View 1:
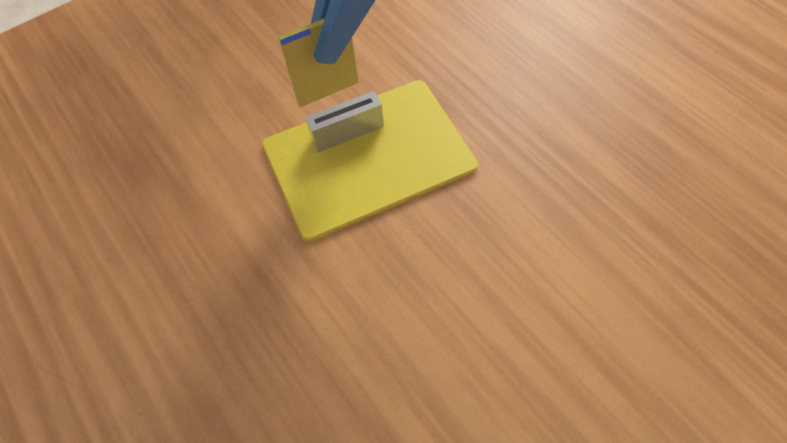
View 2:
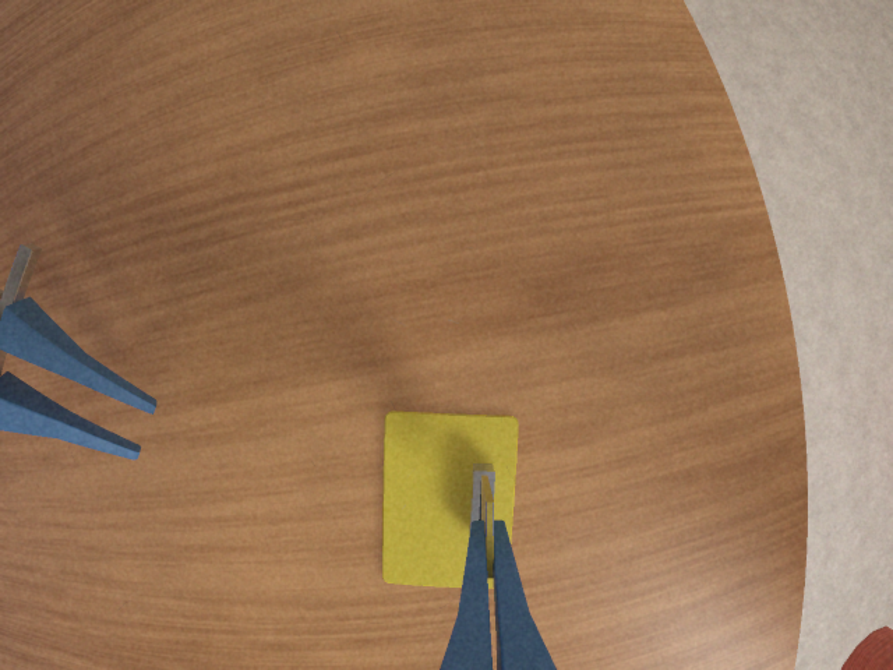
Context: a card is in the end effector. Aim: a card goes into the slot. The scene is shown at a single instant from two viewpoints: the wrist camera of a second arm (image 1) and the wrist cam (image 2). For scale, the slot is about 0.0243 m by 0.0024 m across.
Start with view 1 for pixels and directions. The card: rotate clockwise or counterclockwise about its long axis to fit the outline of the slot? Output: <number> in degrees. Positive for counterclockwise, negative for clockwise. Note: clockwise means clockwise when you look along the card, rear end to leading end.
-3
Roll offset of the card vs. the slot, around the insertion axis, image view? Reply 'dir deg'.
ccw 3
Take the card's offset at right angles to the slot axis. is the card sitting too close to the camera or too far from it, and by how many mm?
too close to the camera, 1.2 mm
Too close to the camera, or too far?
Too close.
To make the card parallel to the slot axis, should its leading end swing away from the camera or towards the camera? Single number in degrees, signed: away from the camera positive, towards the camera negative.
0
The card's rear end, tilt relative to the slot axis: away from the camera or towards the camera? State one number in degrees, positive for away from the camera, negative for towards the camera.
0
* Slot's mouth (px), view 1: (343, 110)
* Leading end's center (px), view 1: (328, 93)
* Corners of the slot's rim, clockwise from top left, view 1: (313, 119), (370, 97), (373, 101), (315, 123)
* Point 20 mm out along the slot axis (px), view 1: (336, 74)
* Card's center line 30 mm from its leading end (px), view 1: (314, 29)
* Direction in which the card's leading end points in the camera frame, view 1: [0.04, 0.48, 0.87]
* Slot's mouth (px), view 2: (482, 509)
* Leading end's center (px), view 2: (484, 508)
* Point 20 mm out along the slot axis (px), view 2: (485, 527)
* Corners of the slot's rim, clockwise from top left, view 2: (481, 478), (487, 478), (484, 539), (477, 539)
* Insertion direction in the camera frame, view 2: [0.03, 0.05, 1.00]
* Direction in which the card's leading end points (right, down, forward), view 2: [0.03, 0.05, 1.00]
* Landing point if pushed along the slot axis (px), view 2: (482, 498)
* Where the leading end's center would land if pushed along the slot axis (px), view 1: (333, 115)
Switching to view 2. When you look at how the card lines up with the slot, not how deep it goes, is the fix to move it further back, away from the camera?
Yes
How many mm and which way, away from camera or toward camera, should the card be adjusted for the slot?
4.4 mm away from the camera.
